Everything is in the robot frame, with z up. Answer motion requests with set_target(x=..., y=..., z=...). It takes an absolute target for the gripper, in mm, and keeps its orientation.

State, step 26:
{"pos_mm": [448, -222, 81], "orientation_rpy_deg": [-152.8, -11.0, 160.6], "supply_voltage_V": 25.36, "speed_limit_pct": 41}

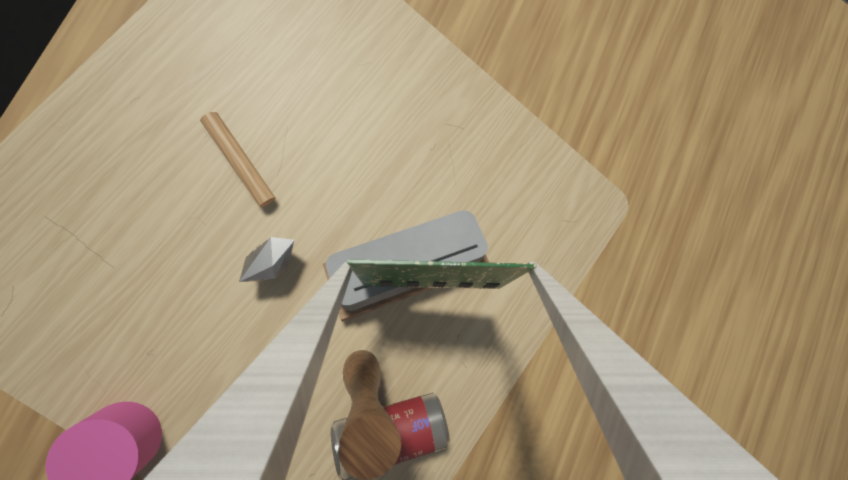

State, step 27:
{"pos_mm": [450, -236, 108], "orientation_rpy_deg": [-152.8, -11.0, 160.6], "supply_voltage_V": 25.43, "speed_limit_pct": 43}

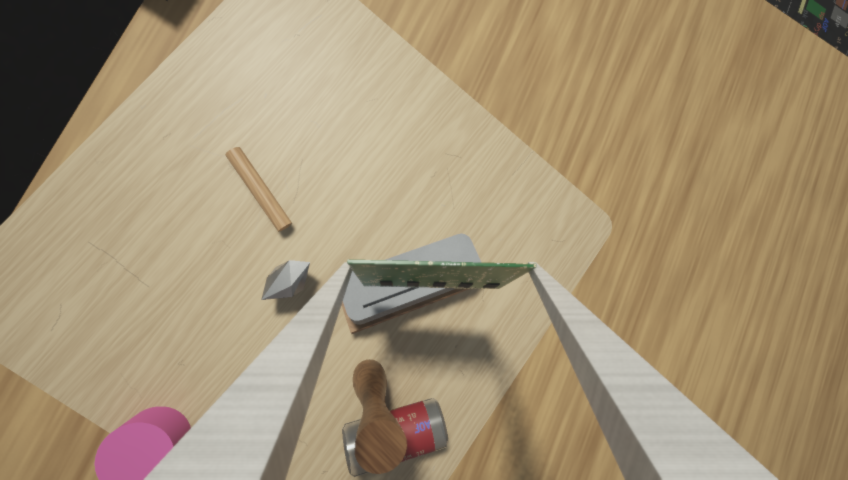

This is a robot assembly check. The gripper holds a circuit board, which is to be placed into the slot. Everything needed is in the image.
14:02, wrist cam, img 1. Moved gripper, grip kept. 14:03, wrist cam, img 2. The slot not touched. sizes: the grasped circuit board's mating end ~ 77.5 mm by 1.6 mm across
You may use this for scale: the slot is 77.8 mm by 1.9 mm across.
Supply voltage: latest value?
25.43 V
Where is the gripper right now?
[450, -236, 108]
